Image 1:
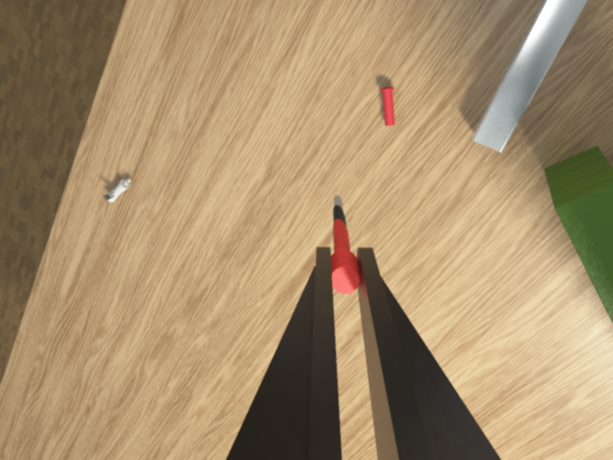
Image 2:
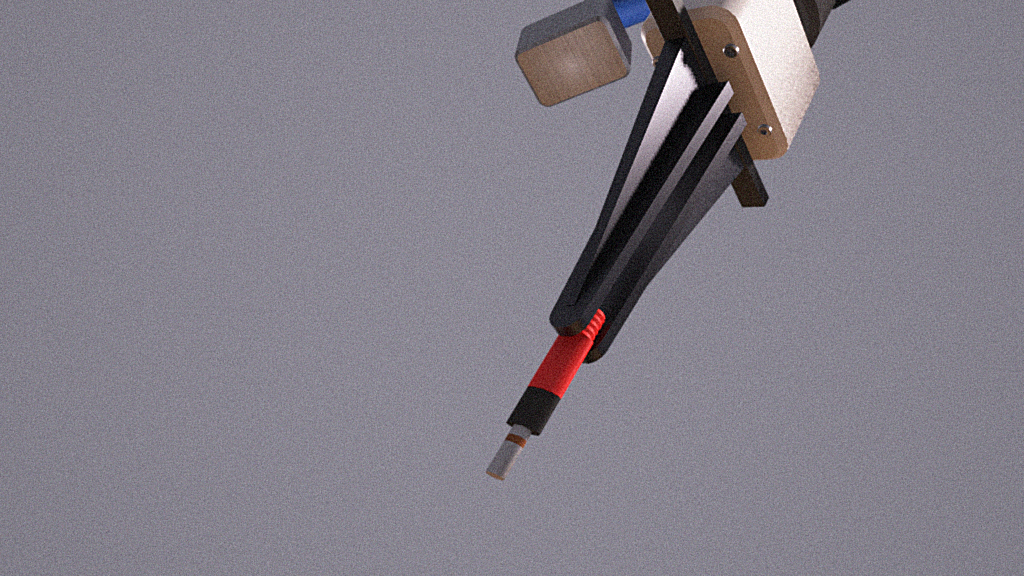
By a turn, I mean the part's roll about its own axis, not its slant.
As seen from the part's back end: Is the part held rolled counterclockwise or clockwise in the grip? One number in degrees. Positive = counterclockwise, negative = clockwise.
15
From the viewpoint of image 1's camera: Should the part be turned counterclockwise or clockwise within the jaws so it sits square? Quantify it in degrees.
15 deg clockwise
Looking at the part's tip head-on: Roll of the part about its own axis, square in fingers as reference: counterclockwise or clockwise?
clockwise
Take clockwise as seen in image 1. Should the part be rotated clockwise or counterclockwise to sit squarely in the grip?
clockwise
